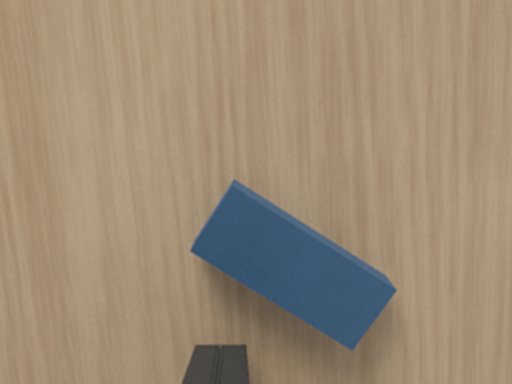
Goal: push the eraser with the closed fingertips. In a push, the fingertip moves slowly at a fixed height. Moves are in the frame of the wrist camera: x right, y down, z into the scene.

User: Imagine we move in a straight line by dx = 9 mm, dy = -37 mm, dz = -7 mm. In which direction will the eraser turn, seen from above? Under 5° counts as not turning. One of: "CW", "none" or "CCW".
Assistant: CW
